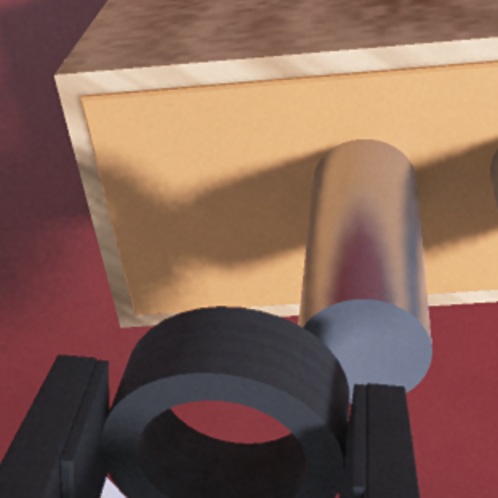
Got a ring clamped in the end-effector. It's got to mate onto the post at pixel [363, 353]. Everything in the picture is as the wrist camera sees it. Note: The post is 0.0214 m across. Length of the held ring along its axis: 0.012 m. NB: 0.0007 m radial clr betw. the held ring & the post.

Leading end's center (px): [238, 389]
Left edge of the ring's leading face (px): [126, 376]
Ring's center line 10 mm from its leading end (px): [224, 449]
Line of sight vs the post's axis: 44 degrees
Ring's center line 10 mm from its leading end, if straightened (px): [228, 447]
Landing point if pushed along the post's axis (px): [247, 337]
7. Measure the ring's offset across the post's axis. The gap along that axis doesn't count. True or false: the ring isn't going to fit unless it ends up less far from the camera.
False
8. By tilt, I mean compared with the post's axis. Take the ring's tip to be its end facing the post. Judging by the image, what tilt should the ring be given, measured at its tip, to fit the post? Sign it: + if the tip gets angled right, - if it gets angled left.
-3°
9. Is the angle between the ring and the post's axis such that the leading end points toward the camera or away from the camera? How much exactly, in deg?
Toward, 3 degrees
